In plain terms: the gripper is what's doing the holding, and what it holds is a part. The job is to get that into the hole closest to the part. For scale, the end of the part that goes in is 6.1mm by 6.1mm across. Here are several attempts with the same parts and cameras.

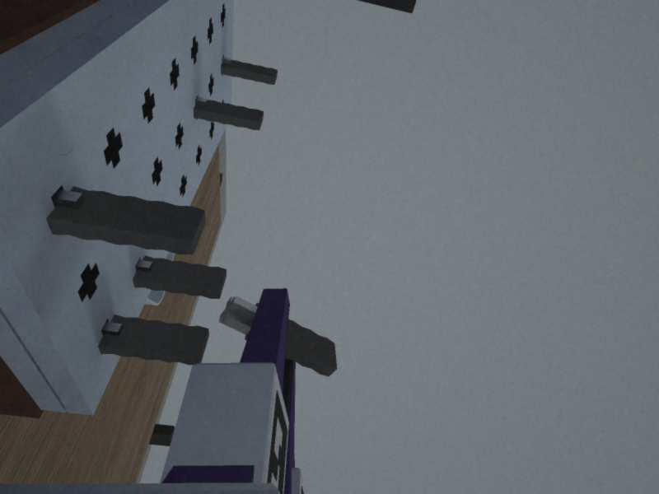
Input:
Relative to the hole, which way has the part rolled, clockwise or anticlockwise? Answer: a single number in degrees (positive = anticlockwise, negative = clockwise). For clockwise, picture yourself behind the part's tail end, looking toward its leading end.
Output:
-13

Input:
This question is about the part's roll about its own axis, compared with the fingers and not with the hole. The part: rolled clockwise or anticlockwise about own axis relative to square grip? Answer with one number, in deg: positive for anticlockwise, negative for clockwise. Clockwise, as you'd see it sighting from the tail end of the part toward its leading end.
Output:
-15

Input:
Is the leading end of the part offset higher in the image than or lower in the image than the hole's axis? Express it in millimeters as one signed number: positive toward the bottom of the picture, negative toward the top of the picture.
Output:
1.3

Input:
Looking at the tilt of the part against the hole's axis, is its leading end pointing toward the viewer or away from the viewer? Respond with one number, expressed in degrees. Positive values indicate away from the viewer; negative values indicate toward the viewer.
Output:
-20

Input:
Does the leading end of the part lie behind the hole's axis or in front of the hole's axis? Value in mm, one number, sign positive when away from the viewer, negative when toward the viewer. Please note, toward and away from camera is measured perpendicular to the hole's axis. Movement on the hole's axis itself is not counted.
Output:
2.0
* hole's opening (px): (89, 282)
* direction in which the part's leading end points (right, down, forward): [-0.79, -0.48, -0.37]

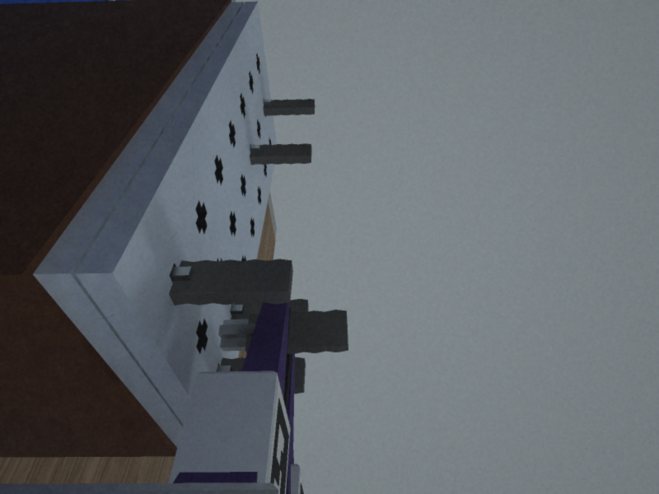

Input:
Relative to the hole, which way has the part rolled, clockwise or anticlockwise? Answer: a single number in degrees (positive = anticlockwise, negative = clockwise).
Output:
12

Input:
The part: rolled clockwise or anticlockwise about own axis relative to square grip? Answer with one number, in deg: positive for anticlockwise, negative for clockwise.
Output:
12

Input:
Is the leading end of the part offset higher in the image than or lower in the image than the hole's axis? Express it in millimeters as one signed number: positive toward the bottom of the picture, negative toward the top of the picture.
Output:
-0.1

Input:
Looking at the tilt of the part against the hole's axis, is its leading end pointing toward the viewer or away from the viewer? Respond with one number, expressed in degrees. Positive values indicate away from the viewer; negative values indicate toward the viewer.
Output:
2

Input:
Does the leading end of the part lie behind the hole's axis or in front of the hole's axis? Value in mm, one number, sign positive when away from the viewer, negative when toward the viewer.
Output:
-1.4
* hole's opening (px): (202, 336)
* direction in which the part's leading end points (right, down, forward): [-1.00, 0.05, 0.05]

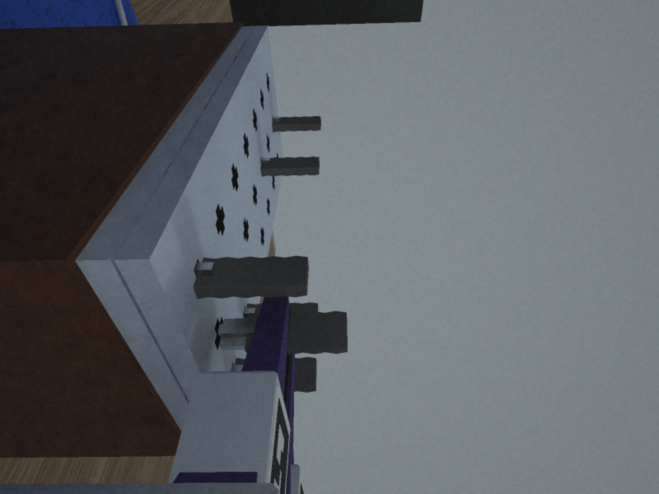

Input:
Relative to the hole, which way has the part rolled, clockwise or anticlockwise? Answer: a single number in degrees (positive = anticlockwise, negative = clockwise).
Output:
16

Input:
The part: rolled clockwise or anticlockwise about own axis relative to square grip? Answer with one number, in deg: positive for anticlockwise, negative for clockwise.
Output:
13

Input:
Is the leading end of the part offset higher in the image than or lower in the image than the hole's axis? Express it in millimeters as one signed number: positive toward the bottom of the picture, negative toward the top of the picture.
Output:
0.3

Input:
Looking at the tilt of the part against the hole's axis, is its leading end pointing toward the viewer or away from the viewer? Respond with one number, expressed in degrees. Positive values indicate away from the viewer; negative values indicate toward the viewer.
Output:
2

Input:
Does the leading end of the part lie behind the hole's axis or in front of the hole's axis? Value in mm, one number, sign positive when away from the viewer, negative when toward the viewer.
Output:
-4.7
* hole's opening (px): (219, 333)
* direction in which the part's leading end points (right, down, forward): [-1.00, 0.03, 0.05]

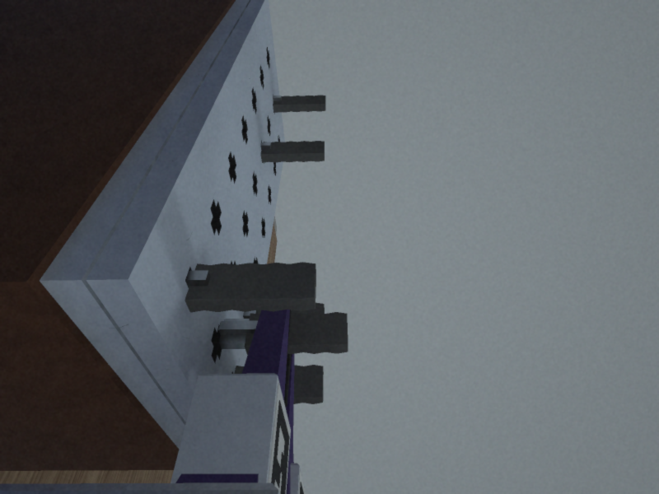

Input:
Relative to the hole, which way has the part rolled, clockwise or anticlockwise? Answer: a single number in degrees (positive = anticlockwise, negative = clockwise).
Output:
0

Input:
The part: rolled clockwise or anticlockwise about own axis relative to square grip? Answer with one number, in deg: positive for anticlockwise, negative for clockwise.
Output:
0

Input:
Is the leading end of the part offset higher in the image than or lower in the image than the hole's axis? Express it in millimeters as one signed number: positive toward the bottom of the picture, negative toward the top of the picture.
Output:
-2.0

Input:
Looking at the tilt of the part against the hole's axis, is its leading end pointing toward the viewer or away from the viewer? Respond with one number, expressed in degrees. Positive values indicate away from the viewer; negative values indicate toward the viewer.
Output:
0

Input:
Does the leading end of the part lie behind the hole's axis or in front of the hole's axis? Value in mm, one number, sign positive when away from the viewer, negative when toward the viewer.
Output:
2.9
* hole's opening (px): (217, 343)
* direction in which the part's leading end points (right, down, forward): [-1.00, 0.02, 0.02]

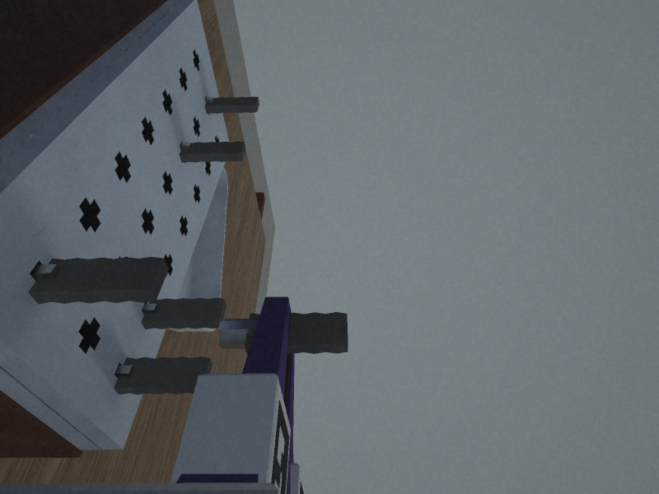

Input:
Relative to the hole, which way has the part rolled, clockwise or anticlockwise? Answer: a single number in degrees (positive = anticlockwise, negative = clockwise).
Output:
0

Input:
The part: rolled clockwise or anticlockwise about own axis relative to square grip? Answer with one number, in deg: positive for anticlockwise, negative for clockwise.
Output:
0

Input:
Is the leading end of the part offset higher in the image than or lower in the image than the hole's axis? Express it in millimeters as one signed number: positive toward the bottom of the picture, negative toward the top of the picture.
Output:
0.0

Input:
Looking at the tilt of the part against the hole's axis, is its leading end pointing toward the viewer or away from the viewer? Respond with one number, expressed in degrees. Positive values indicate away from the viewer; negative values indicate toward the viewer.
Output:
0

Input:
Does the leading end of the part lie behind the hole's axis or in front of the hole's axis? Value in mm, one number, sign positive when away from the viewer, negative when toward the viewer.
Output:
0.0
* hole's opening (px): (90, 335)
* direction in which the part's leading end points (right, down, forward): [-1.00, 0.02, 0.02]

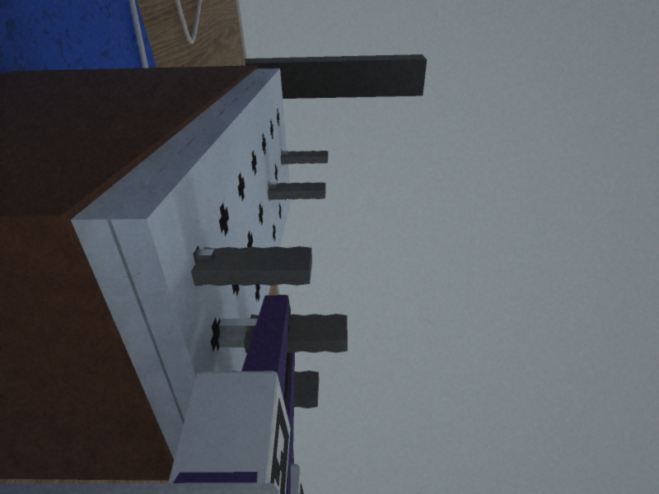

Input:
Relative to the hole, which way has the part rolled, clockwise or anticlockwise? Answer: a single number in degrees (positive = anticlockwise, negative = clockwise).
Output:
0

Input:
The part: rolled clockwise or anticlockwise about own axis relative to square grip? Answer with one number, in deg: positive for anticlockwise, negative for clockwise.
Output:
-12

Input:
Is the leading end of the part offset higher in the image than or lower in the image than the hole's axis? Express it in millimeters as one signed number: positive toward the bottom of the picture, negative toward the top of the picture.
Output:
-0.3

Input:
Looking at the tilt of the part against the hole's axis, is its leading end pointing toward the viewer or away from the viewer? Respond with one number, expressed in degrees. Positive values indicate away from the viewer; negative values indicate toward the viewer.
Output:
0

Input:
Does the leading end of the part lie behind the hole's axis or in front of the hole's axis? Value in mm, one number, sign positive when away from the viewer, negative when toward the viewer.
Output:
-0.2
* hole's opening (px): (216, 334)
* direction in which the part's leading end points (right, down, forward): [-1.00, 0.01, 0.03]
